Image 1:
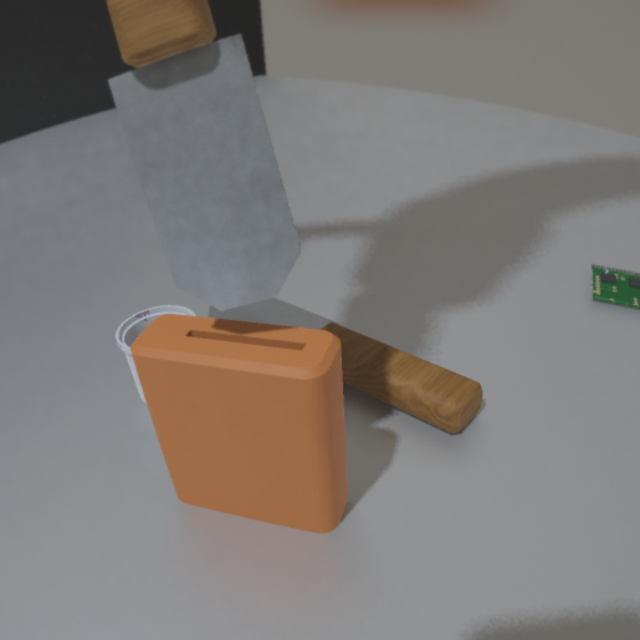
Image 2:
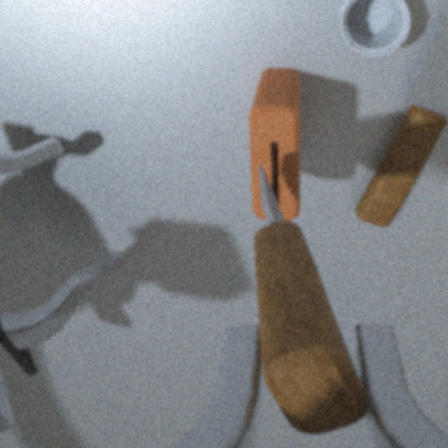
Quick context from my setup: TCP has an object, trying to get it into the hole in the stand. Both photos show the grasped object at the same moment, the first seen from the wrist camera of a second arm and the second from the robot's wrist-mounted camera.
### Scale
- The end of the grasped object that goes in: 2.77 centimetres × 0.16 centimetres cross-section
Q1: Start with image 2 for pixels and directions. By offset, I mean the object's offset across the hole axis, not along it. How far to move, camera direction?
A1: 3 mm toward the camera.
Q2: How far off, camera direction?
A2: 3 mm too far from the camera.
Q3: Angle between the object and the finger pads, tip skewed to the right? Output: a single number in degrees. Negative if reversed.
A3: -6
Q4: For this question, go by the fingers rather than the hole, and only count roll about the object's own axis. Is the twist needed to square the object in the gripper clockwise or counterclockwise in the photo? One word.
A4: clockwise
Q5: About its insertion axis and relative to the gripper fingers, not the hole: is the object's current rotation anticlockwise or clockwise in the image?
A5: anticlockwise
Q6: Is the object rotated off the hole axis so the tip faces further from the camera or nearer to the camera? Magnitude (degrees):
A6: Further, 14°
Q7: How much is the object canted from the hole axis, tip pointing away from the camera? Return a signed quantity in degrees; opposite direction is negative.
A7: 14
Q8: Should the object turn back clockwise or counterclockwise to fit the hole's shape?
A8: clockwise
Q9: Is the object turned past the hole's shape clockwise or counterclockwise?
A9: counterclockwise
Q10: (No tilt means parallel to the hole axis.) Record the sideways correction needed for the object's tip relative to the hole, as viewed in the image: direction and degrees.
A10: Right, 5°
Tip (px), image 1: [248, 303]
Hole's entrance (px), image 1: [243, 339]
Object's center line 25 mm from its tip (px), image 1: [213, 190]
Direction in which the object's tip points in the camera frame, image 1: [0.24, 0.87, 0.44]
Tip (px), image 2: [273, 195]
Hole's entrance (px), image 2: [275, 176]
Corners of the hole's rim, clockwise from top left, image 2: [270, 141], [278, 141], [279, 208], [272, 208]
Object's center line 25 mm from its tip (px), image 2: [277, 217]
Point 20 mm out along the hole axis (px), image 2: [272, 203]
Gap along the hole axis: 10 mm
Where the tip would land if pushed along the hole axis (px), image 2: [274, 182]
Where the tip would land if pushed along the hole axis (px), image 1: [254, 341]
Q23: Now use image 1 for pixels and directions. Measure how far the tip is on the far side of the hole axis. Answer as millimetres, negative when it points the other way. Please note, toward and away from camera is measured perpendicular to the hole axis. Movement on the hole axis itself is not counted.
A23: -2
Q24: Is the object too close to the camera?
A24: Yes.
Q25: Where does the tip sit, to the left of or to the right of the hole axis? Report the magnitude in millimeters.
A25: Right, 2 mm
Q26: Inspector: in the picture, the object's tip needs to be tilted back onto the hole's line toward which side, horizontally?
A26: Left
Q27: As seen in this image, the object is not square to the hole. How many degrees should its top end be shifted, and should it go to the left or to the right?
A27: 9 degrees, to the right
